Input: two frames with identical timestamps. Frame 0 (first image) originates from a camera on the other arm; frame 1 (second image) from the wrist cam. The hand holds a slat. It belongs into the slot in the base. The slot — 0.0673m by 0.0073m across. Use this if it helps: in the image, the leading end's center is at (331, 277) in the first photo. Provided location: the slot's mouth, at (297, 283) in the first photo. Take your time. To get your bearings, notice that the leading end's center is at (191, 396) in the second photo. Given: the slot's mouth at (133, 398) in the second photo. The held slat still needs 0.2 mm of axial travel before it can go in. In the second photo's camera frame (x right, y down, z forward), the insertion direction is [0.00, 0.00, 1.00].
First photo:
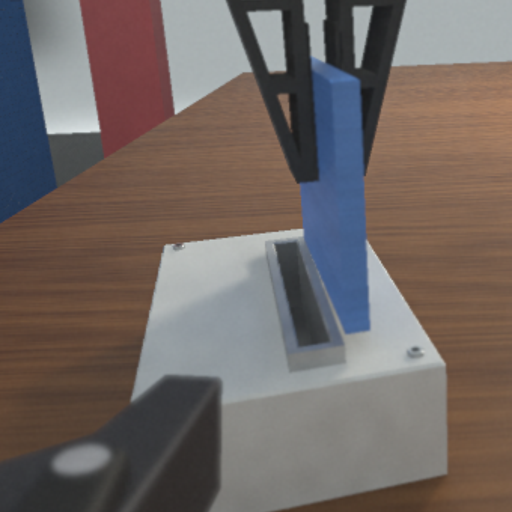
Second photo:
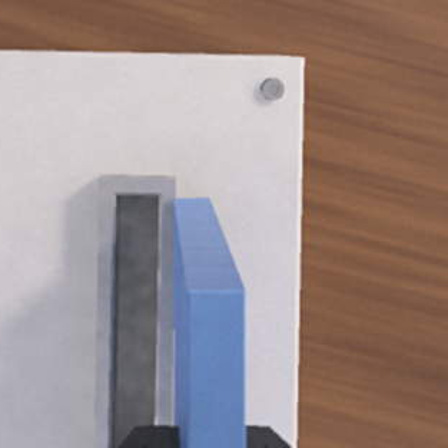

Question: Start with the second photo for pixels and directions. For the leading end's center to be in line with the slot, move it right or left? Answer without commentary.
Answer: left
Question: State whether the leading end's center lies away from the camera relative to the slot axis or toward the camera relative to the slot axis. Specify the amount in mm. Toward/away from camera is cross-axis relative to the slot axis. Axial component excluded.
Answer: toward, 0.2 mm
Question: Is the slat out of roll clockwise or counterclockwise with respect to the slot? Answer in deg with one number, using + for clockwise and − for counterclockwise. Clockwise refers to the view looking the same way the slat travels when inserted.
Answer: -1
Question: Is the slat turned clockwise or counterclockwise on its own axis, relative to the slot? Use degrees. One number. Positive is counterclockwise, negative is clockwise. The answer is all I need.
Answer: 1
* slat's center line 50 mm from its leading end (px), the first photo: (321, 100)
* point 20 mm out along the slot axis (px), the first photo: (292, 215)
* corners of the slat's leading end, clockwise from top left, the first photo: (303, 238), (322, 236), (370, 331), (345, 335)
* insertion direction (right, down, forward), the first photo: [0.04, 0.96, 0.27]
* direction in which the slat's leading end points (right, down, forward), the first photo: [0.03, 0.96, 0.27]
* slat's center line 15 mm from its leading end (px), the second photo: (196, 434)
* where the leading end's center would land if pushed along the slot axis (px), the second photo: (191, 395)
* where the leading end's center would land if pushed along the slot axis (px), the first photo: (331, 278)
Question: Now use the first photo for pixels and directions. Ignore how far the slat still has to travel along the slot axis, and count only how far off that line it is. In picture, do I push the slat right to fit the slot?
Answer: No
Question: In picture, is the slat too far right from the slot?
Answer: Yes
